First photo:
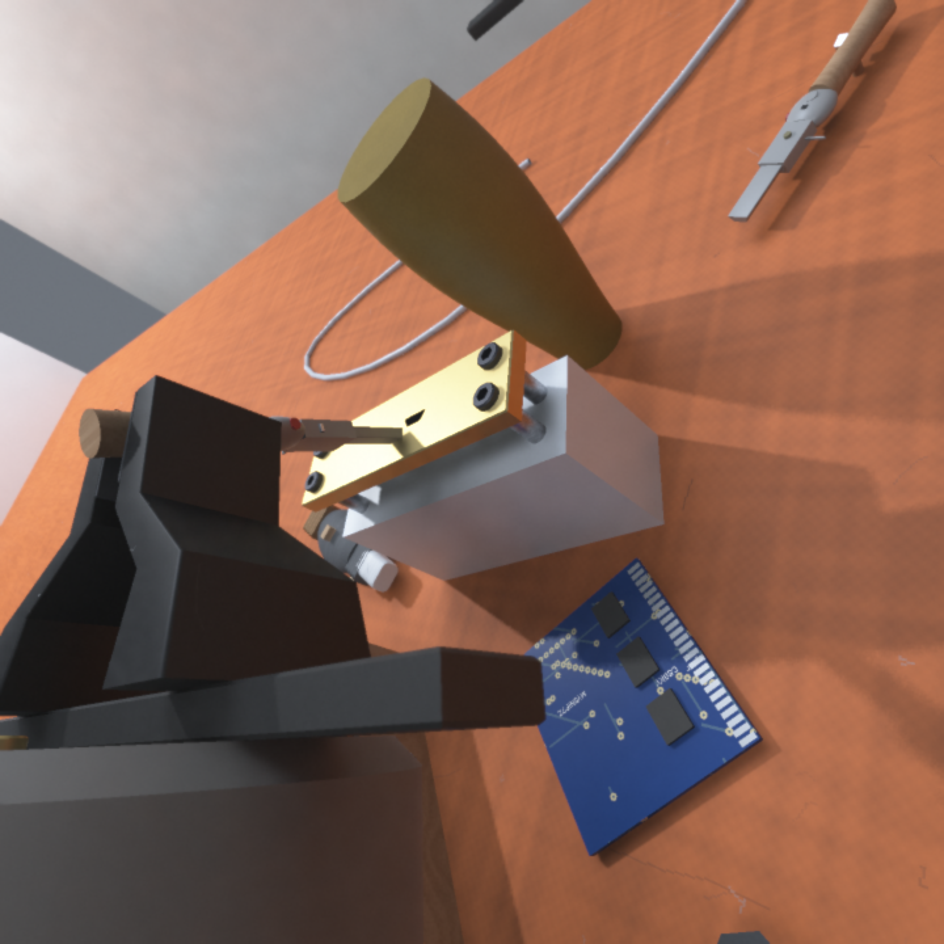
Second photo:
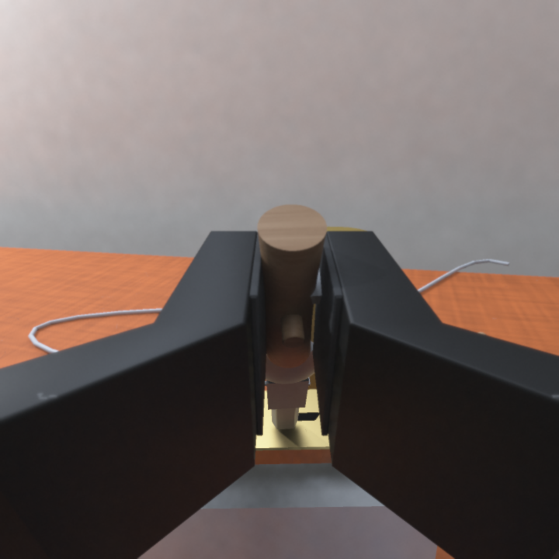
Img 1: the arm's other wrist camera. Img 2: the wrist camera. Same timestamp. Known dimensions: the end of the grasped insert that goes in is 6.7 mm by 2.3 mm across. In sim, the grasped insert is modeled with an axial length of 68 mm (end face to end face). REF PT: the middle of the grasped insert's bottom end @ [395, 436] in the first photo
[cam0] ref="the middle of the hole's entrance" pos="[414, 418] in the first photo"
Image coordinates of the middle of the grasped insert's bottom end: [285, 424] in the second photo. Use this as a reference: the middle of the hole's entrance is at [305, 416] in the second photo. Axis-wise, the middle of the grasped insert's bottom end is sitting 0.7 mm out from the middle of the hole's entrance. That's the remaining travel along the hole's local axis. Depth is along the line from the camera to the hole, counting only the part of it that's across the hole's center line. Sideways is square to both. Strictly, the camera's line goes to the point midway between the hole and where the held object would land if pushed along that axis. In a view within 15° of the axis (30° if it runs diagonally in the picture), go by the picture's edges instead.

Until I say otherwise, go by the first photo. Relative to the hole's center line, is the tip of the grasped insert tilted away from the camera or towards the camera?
away

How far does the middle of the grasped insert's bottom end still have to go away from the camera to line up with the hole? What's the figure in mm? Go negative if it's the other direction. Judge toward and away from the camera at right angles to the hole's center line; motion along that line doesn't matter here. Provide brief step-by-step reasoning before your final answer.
The first photo: tip at [395, 436], hole at [414, 418]
The second photo: tip at [285, 424], hole at [305, 416]
Let g be the gap along the axis, d the offset away from the first photo's camera, and s the offset downward in the first photo
s ≈ 6.1 mm
In the first photo it looks 1.6 mm out along the axis: 0.87 g + 0.49 d - 0.01 s = 1.6
In the second photo it looks -5.4 mm across the axis (right is positive): -0.79 d - 0.61 s = -5.4
Solving: g = 0.7 mm, d = 2.1 mm
Final answer: -2.1

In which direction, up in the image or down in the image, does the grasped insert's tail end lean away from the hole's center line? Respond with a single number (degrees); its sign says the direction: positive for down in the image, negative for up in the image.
20
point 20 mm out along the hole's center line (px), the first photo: [347, 376]
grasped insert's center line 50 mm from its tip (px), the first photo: [198, 434]
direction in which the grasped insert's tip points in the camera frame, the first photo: [0.60, -0.04, 0.80]
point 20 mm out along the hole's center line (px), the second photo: [303, 351]
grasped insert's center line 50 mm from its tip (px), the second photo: [288, 314]
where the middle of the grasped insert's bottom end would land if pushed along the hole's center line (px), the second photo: [285, 426]
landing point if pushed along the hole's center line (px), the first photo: [397, 438]
